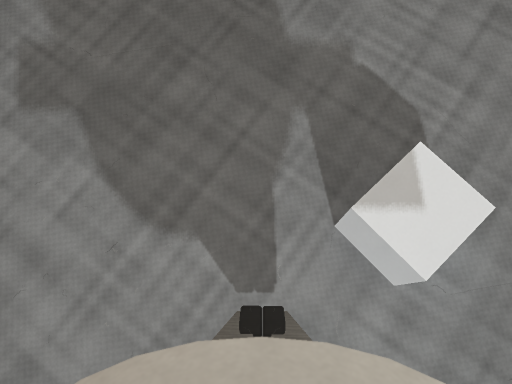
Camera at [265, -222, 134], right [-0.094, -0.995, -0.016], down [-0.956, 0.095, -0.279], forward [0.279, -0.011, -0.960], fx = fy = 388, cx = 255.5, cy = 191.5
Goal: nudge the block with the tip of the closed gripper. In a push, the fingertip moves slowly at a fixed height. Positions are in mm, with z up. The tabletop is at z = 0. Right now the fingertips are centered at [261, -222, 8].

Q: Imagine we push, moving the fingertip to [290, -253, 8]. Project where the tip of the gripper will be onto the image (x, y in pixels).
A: [346, 215]

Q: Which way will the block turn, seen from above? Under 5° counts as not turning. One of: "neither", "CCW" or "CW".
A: CW

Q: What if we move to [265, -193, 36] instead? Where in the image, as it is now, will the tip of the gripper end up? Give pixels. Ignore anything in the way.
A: [141, 314]

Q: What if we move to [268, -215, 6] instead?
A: [239, 294]

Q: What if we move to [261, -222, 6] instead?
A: [262, 315]
